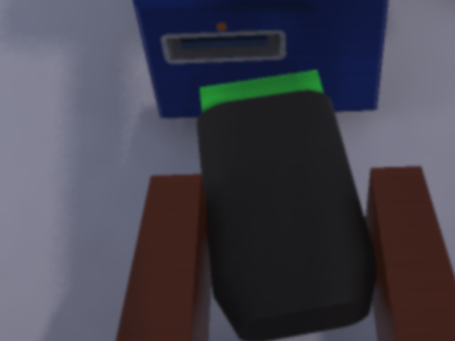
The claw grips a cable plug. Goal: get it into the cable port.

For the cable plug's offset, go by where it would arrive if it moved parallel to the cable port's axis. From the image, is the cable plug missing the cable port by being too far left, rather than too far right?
No

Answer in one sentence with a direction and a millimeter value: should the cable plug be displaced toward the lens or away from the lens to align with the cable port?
It should be displaced 1.8 mm away from the lens.

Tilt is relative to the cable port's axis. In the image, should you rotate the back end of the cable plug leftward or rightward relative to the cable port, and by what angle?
Leftward, 8°

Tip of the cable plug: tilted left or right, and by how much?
Left by 8°
